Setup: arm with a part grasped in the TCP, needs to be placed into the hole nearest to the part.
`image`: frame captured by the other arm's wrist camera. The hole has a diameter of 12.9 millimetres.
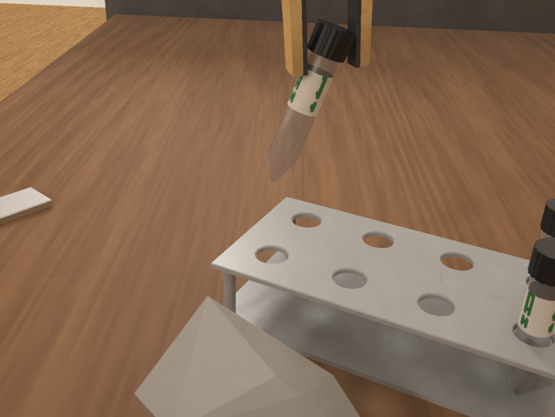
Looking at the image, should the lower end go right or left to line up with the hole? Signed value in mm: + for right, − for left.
0.9
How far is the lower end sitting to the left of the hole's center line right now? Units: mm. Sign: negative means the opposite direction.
0.9
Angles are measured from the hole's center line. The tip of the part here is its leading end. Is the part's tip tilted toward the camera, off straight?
Yes.
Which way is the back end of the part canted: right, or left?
It's canted right.
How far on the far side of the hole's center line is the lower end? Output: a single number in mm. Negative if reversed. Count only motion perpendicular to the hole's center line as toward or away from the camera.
-0.4
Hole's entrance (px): (272, 254)
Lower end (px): (272, 180)
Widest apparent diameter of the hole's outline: 32 px
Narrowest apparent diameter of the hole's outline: 17 px
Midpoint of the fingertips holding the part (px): (328, 69)
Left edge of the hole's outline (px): (255, 253)
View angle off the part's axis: 68°
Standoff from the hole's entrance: 32.8 mm
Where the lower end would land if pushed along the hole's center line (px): (269, 254)
